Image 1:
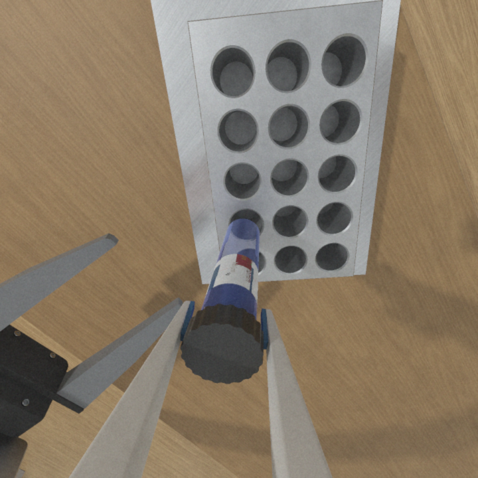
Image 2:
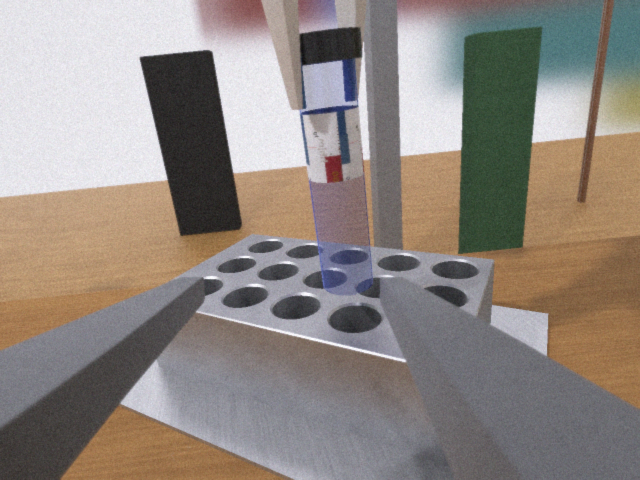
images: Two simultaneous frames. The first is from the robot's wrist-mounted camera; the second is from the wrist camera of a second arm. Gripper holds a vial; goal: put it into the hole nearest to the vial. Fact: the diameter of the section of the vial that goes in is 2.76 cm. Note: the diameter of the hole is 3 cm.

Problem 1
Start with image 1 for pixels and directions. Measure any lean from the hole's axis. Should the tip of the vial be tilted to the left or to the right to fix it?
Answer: The tip should be tilted to the left.

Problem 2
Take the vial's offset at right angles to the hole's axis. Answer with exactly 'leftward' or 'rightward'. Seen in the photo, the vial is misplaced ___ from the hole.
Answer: leftward

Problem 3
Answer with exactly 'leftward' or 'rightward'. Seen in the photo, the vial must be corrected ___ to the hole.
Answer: rightward

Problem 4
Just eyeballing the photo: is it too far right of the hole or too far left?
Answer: It's too far left.

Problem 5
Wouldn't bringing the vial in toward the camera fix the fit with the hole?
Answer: No

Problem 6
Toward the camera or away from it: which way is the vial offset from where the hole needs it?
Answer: Toward

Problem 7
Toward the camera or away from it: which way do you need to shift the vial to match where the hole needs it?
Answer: Away
